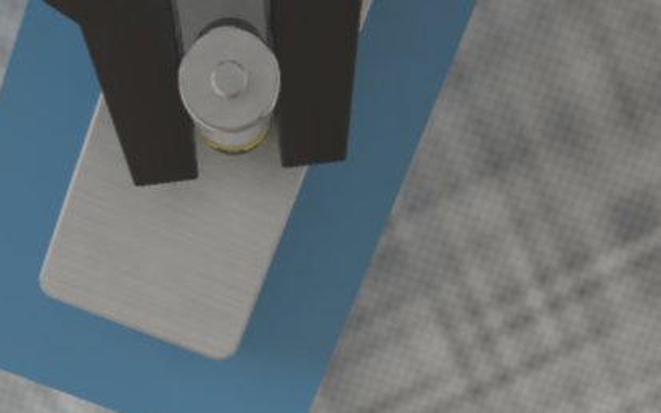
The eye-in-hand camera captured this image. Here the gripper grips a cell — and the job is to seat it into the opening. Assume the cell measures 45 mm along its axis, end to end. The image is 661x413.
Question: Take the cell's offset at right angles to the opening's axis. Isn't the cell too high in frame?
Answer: No
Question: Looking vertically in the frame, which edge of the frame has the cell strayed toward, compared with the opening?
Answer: The bottom edge
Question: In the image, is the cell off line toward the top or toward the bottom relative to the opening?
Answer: Toward the bottom
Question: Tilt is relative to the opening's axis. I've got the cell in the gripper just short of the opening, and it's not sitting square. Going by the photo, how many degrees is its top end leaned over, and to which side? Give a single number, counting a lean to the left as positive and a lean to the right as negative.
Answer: 2°
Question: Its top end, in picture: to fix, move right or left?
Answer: right
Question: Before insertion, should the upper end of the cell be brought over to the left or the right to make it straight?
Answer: right
